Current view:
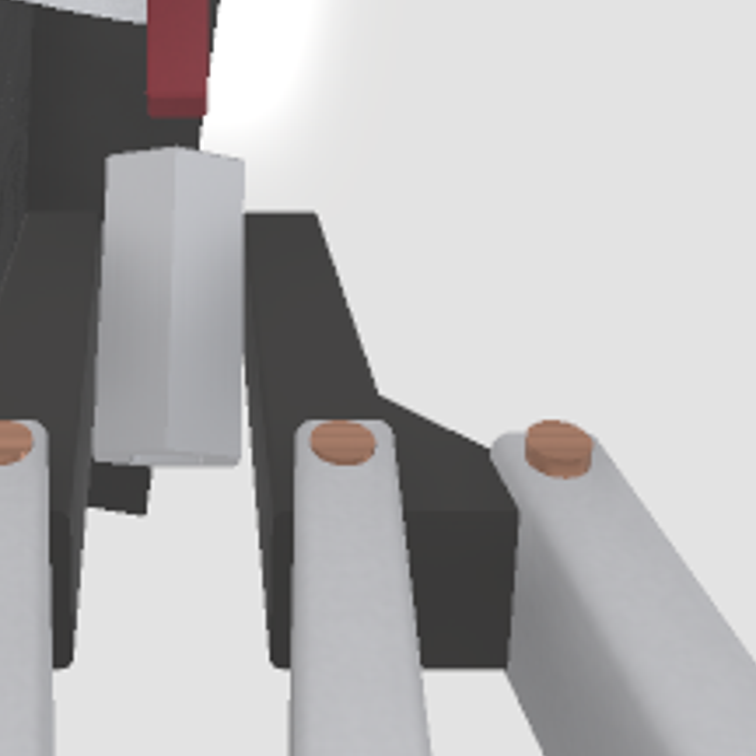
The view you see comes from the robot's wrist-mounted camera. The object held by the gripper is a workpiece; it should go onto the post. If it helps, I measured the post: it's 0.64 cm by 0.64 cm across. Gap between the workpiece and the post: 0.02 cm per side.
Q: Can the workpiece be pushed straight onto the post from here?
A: Yes. It's lined up and straight, so guide it straight on.
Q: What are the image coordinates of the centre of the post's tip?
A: (177, 107)
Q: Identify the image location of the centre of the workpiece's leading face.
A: (176, 168)
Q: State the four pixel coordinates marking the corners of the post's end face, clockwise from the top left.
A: (150, 97), (204, 97), (203, 116), (150, 116)
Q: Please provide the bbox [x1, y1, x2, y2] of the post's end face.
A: [150, 97, 204, 116]
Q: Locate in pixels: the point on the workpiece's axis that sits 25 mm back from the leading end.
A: (167, 428)
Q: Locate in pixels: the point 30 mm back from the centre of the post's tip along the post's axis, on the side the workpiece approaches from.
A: (178, 410)
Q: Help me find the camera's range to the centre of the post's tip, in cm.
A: 15.2 cm
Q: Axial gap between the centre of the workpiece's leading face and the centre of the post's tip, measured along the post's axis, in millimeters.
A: 7 mm
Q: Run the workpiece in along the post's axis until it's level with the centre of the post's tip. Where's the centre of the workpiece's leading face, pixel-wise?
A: (175, 107)
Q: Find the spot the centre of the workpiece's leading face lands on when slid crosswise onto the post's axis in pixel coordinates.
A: (177, 167)
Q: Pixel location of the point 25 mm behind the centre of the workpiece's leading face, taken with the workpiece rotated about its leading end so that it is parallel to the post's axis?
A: (176, 427)
